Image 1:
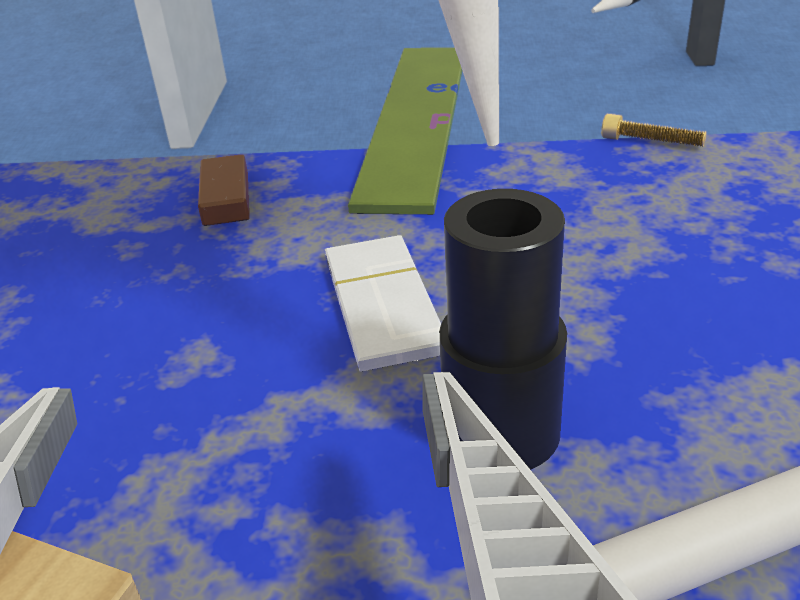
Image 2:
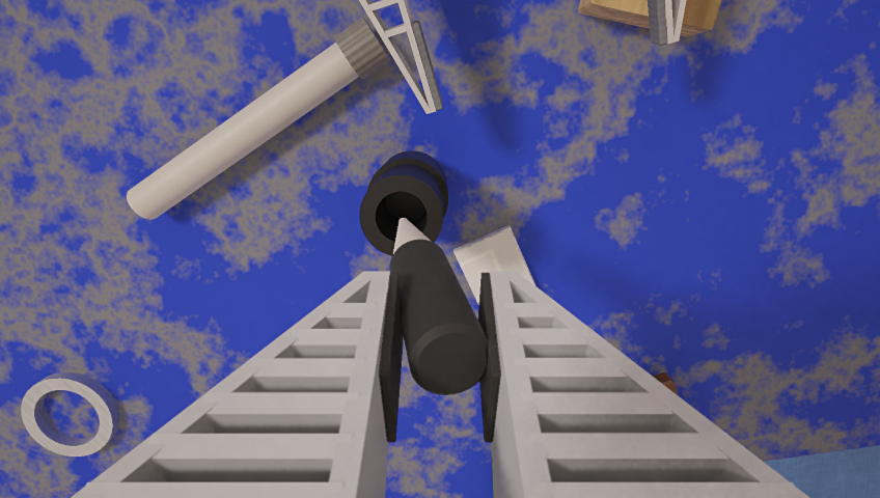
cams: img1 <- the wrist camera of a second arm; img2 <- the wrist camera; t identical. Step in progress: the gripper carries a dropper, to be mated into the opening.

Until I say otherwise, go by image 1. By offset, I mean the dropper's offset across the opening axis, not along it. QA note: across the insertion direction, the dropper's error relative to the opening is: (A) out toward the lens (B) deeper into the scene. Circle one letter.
A

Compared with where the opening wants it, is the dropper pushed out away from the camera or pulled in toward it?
Pulled in

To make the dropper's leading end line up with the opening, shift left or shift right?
right

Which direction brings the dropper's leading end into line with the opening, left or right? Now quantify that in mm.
right, 2.1 mm

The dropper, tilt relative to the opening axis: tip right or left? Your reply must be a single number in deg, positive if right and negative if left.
9

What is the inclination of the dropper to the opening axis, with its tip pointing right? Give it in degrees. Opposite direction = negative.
9

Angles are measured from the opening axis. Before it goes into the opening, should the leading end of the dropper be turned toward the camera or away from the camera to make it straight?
away
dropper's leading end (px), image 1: (493, 143)
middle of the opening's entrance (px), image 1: (503, 217)
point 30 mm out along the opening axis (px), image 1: (505, 76)
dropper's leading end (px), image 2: (403, 221)
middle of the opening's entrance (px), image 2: (401, 217)
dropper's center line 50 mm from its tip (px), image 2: (434, 312)
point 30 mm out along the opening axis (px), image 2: (391, 243)
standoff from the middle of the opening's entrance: 17.6 mm
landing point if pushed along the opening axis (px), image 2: (407, 208)
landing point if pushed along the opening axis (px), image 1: (493, 223)
